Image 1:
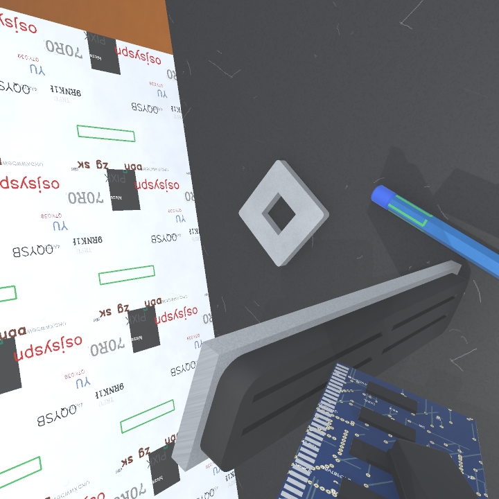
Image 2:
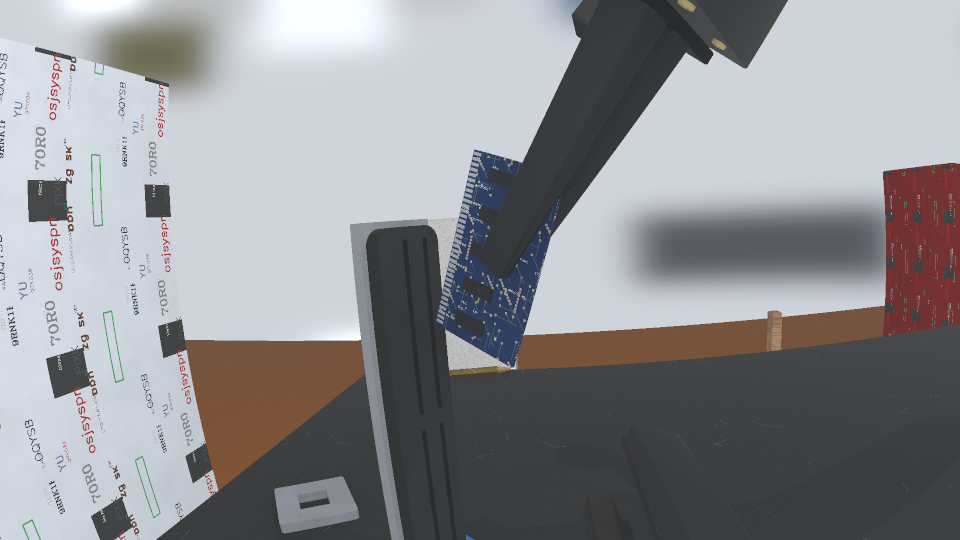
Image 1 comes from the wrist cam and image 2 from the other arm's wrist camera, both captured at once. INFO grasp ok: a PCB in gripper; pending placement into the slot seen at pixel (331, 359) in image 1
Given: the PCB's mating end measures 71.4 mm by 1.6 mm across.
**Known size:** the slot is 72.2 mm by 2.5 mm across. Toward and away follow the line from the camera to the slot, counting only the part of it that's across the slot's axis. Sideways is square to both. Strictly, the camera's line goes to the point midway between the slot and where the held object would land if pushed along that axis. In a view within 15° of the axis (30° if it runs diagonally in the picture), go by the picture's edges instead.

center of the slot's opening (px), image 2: (431, 325)
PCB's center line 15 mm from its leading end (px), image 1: (371, 459)
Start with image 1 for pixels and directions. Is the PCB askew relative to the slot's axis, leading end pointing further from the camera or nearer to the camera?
nearer
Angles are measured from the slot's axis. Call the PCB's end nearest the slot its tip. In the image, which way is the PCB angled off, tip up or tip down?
Tip down
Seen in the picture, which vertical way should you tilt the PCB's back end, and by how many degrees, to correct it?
Down, 12°
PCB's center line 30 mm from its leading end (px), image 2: (516, 266)
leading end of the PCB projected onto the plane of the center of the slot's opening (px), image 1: (259, 390)
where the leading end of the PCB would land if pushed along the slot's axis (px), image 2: (428, 241)
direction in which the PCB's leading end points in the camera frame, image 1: [-0.90, -0.34, 0.27]
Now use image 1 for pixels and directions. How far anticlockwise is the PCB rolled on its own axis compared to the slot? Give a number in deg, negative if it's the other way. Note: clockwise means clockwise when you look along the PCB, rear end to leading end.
-2
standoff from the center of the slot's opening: 14.8 mm
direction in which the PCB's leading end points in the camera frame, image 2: [-0.75, -0.35, 0.57]
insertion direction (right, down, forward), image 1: [-0.71, -0.42, 0.57]
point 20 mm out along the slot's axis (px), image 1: (389, 399)
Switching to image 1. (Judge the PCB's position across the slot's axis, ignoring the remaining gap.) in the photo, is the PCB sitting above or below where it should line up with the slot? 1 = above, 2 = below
2
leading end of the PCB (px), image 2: (454, 239)
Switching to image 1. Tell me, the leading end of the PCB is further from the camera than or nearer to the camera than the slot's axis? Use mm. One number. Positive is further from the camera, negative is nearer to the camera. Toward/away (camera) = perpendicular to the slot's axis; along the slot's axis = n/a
-29.4
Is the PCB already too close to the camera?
Yes
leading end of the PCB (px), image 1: (307, 428)
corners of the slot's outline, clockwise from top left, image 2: (422, 239), (426, 238), (441, 405), (437, 406)
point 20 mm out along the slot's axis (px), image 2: (468, 329)
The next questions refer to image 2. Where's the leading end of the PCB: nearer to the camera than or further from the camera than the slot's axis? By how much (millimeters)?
nearer, 3.6 mm
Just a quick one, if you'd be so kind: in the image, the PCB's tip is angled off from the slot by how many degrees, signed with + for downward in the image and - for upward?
-20°
